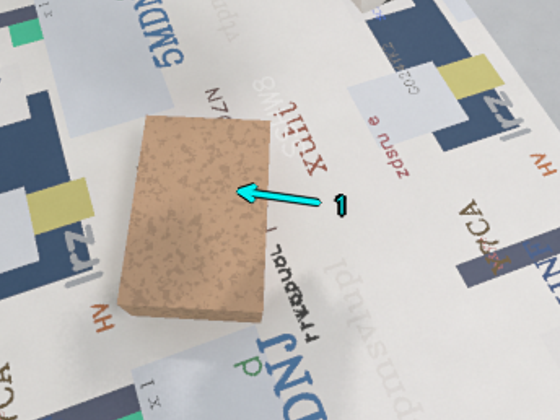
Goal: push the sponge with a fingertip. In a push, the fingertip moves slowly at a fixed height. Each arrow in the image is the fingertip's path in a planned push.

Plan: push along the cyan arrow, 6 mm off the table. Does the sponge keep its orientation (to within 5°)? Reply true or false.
false
